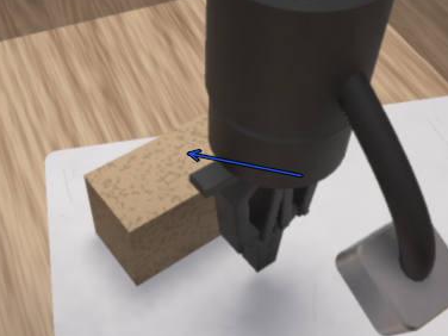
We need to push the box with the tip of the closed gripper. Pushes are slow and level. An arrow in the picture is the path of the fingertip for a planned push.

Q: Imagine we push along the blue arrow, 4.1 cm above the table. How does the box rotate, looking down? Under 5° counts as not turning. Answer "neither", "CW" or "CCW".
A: CCW
